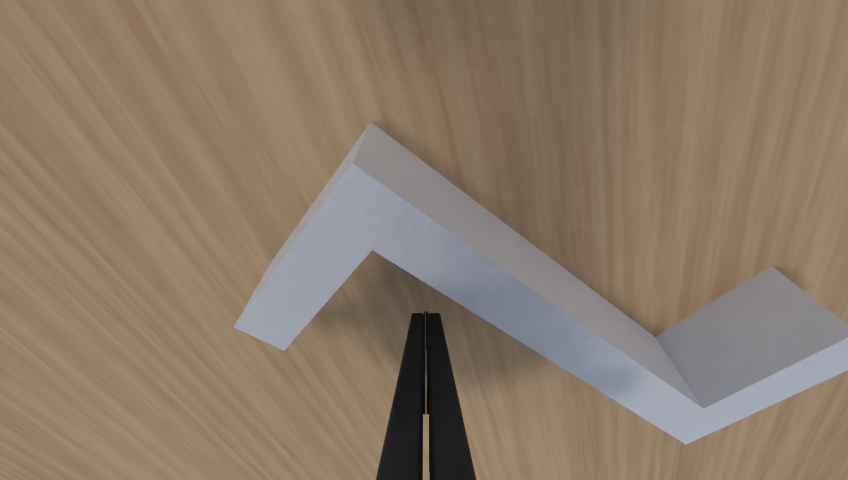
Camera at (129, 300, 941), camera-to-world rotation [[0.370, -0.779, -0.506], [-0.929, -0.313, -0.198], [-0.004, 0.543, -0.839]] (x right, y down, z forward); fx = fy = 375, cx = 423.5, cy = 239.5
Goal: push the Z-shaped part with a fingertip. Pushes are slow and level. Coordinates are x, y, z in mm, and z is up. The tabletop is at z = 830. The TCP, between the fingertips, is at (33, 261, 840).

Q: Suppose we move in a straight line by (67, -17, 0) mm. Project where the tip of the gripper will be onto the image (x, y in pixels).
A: (565, 188)

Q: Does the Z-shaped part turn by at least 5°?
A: Yes
